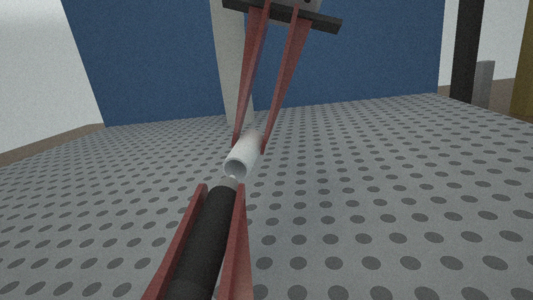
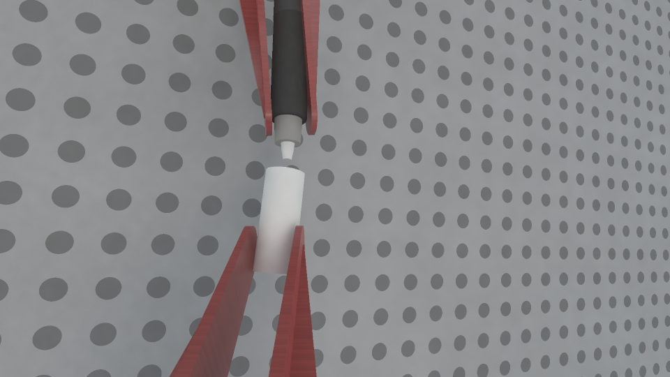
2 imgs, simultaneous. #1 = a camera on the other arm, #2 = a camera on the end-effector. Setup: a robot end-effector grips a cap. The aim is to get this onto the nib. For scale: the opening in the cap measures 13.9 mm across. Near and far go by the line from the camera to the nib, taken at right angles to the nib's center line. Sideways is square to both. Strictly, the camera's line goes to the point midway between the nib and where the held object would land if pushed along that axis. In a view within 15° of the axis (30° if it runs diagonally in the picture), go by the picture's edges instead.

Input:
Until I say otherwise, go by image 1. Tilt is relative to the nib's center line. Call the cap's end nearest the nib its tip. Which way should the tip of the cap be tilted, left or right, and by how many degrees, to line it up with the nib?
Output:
Right, 5 degrees

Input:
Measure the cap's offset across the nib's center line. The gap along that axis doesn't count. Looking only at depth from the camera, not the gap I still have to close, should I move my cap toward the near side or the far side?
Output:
Toward the far side.

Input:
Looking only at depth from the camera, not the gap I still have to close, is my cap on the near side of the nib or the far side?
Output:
It's on the near side.

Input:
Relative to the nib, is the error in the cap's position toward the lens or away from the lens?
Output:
Toward the lens
